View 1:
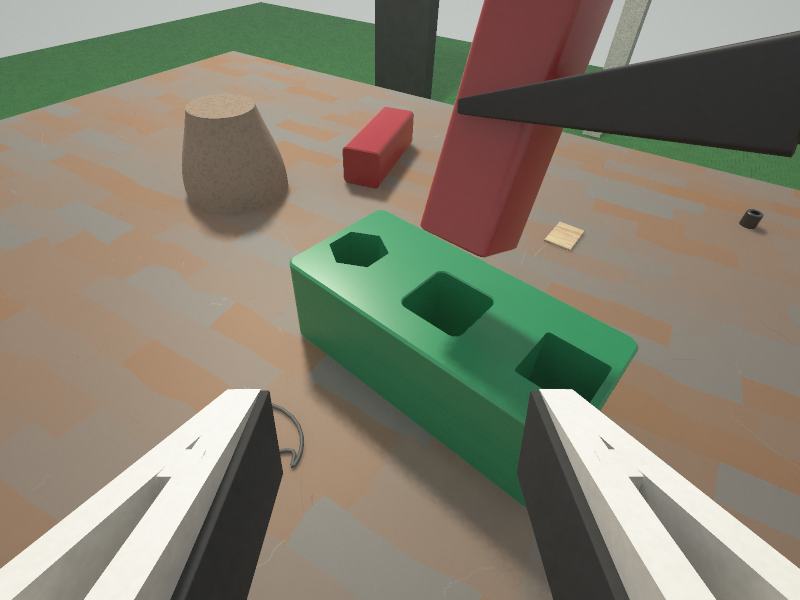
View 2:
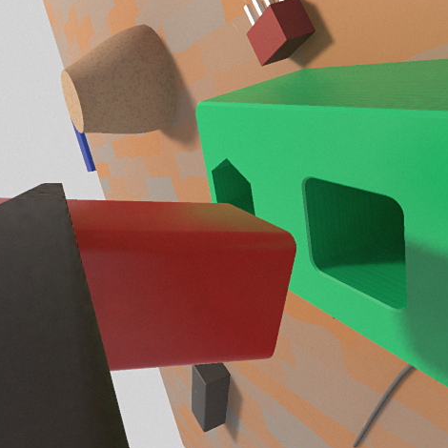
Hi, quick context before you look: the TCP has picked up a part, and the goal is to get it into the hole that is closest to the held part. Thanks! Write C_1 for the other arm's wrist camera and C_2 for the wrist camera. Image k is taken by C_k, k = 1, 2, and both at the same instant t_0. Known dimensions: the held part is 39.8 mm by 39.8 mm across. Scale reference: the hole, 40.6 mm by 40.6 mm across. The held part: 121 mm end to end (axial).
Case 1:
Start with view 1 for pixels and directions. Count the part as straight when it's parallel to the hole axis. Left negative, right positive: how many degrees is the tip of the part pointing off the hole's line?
-9°

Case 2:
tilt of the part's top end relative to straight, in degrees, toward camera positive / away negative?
-19°

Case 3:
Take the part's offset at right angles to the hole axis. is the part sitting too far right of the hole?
yes

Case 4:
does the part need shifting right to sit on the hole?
no

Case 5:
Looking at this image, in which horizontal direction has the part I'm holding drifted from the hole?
To the right.

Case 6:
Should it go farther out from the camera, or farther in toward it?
Farther in toward the camera, 3 mm.

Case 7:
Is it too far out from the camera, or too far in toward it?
Too far out from the camera, 3 mm.
